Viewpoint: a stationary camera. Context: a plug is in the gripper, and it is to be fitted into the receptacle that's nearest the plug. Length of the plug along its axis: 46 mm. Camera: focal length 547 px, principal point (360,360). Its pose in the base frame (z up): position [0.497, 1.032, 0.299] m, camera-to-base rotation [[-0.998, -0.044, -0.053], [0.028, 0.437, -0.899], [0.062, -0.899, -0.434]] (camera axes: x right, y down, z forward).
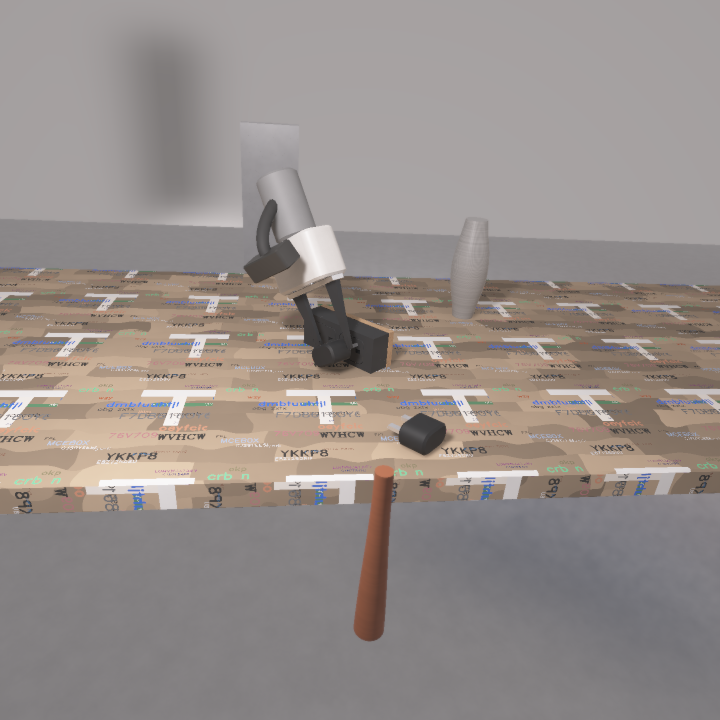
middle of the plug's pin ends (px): (350,346)
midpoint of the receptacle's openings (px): (351,348)
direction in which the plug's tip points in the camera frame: [0.71, -0.27, 0.65]
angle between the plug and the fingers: 88°
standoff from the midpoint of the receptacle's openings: 0.9 mm
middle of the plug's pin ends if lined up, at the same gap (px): (350,348)
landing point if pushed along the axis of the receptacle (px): (351,346)
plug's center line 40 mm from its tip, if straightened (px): (327,355)
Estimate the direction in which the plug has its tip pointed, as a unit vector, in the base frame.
[-0.73, -0.68, 0.00]
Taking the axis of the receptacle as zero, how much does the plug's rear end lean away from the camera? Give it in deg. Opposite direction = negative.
3
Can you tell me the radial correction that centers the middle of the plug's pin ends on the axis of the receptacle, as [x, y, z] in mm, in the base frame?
[-0.1, 0.1, -3.1]
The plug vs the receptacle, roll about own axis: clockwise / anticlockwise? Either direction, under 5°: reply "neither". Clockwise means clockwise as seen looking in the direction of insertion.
anticlockwise
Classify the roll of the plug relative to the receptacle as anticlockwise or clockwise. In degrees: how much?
anticlockwise, 31°
